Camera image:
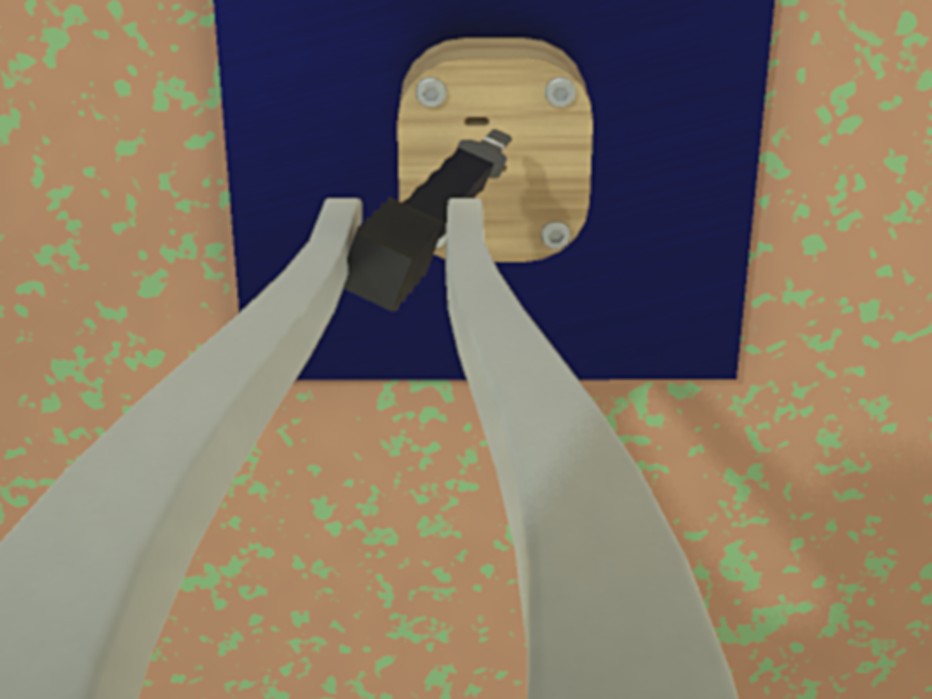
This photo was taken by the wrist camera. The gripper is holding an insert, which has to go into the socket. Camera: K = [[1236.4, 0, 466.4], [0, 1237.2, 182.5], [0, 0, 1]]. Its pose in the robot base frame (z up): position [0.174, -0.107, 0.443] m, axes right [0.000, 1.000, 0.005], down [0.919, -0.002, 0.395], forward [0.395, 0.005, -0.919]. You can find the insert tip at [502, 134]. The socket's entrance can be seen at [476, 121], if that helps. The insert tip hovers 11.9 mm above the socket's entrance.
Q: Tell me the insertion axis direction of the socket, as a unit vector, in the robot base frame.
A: [0.00, 0.00, -1.00]
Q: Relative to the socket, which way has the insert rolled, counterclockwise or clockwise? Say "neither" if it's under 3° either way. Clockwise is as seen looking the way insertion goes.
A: Clockwise
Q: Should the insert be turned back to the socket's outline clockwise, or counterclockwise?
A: counterclockwise
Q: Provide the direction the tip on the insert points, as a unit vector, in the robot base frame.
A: [0.09, 0.27, -0.96]
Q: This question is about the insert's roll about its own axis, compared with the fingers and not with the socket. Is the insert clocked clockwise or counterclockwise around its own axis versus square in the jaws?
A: Clockwise
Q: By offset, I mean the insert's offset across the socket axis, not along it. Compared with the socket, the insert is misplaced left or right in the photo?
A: Right
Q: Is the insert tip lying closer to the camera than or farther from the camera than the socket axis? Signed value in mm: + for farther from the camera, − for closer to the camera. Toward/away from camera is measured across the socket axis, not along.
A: -2.1
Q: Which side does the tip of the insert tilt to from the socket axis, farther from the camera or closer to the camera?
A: Farther
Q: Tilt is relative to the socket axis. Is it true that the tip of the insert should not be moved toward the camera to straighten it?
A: No
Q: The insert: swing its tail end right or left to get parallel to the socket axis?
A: Right
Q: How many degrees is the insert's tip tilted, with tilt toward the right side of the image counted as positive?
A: 15.5°
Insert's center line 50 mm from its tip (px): [398, 245]
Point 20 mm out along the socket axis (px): [478, 168]
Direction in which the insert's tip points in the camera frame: [0.27, -0.30, 0.92]
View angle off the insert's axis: 20.8°
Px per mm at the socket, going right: 6.1
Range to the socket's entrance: 20.3 cm
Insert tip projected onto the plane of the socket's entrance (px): [500, 108]
